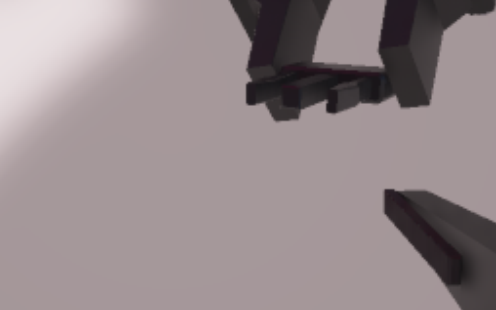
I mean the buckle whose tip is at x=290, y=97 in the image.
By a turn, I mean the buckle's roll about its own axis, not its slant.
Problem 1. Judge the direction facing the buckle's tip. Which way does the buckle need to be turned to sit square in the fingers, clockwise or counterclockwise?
counterclockwise
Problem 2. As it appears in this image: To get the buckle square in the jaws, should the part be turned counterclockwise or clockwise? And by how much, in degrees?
counterclockwise, 12°
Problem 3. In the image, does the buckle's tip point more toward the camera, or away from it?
toward
